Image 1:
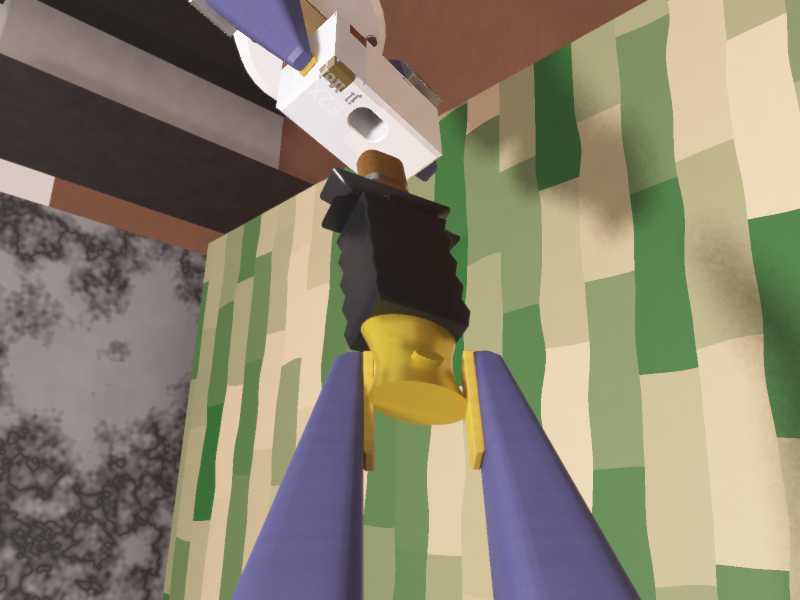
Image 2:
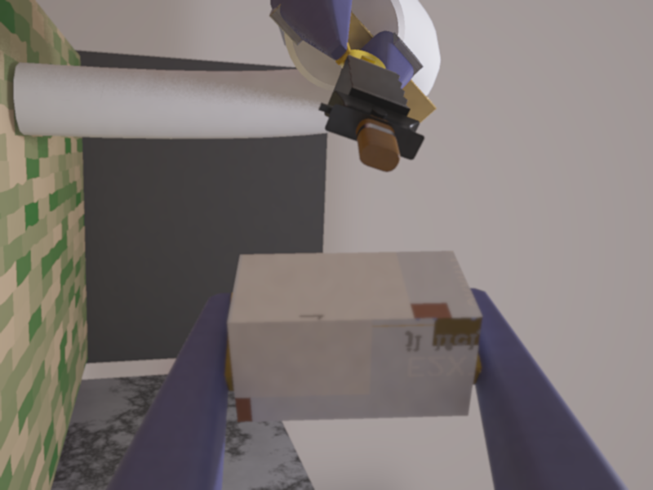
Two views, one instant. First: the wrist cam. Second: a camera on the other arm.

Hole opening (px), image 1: (367, 125)
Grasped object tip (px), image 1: (379, 165)
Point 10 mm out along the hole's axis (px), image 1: (367, 146)
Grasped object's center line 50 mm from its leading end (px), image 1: (405, 314)
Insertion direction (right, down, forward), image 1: [-0.03, -0.74, 0.67]
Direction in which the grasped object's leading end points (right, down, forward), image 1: [-0.11, -0.67, 0.73]
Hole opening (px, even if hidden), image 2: (351, 282)
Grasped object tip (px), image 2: (379, 158)
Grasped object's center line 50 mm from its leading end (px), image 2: (366, 87)
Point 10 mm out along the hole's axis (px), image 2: (348, 259)
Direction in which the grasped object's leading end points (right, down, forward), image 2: [0.02, 0.59, -0.81]
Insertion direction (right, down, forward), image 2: [0.03, 0.48, -0.88]
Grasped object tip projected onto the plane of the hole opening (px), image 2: (401, 226)
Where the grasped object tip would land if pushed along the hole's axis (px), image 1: (378, 72)
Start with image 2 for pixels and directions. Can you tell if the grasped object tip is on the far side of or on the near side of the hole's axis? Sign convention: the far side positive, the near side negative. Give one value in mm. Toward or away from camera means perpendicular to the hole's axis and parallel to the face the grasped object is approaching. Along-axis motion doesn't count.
-10.9
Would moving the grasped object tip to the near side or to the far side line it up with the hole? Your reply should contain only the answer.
Far side
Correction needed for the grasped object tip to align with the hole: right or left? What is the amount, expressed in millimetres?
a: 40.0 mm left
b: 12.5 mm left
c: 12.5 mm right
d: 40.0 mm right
b
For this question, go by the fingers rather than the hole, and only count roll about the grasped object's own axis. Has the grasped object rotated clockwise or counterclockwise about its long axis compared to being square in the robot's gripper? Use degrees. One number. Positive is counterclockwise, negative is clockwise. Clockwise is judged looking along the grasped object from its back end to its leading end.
-25
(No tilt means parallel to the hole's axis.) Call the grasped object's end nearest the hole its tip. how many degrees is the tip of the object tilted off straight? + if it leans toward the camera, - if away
-7°
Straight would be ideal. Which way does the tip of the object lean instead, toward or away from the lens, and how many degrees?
Away from the lens, 7°
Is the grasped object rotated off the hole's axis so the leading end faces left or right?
Left
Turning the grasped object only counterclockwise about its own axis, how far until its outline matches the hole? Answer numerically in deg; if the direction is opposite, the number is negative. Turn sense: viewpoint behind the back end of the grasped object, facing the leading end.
-21
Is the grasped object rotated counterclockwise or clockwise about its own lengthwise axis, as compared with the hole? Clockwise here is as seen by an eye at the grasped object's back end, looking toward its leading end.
Counterclockwise
